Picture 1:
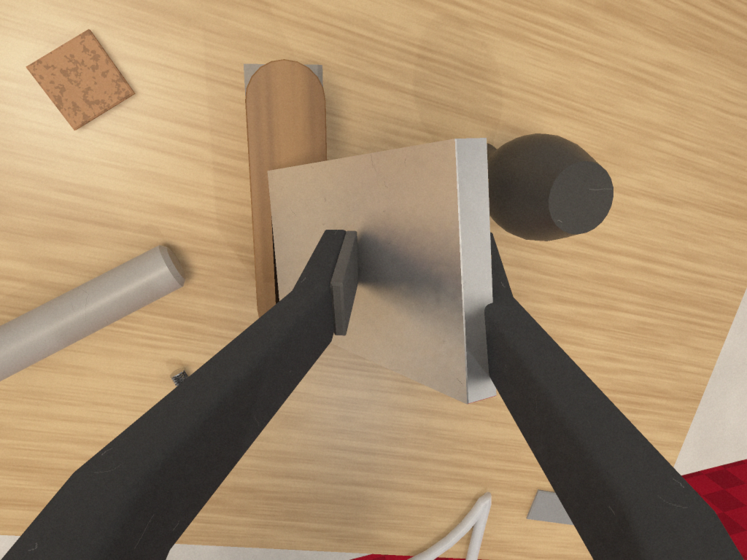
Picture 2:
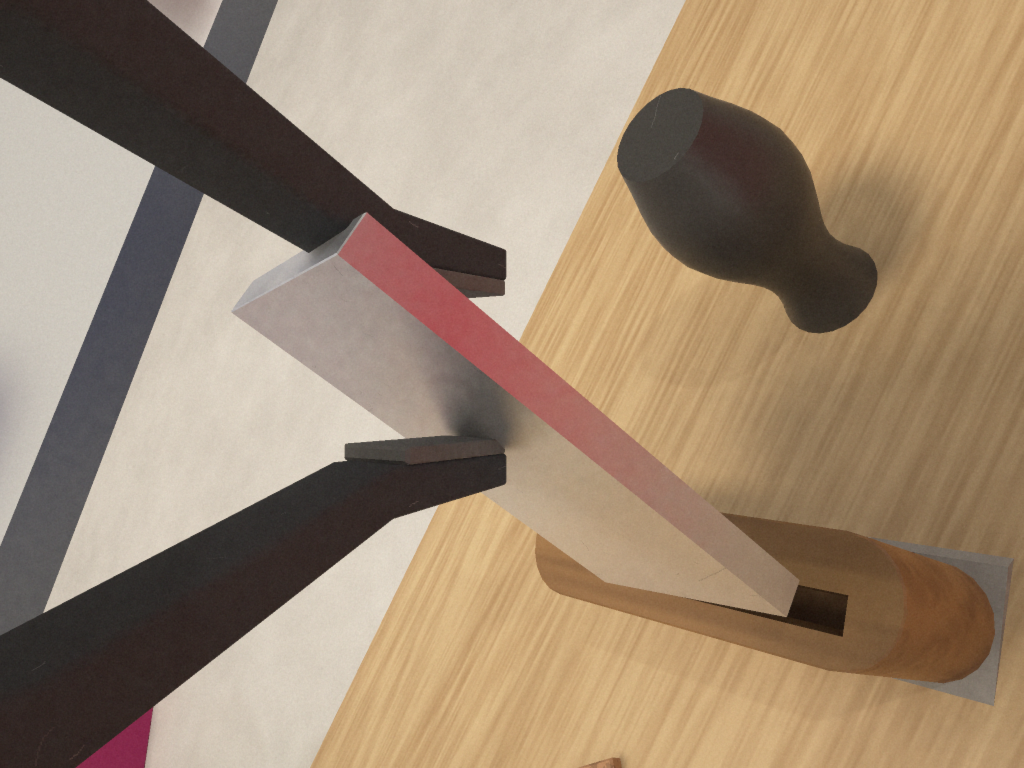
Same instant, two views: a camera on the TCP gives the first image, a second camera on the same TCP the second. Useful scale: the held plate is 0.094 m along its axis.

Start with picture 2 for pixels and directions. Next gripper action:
Swing the held plate's rear end 20° down in the image and 8° closer to the camera, pivoting on its tip. Move the held plate 2.3 mm closer to the camera. Then slide it straight in.
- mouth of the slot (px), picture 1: (284, 246)
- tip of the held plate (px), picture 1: (284, 246)
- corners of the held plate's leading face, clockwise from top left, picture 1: (267, 170), (288, 169), (301, 317), (281, 320)
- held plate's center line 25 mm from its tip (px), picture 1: (317, 250)
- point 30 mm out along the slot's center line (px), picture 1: (287, 270)
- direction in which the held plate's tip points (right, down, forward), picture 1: [-0.49, -0.10, 0.87]
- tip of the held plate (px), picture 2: (692, 581)
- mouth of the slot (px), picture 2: (731, 589)
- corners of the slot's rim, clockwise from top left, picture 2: (642, 552), (848, 595), (842, 637), (636, 585)
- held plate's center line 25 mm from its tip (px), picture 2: (605, 514)
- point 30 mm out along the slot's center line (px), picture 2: (632, 569)
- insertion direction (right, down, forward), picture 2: [0.73, 0.27, 0.63]
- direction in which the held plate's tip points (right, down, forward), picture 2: [0.70, 0.57, 0.42]
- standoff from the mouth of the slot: 9.6 mm
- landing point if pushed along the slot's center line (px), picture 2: (721, 587)
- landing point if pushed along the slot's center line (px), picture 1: (283, 239)
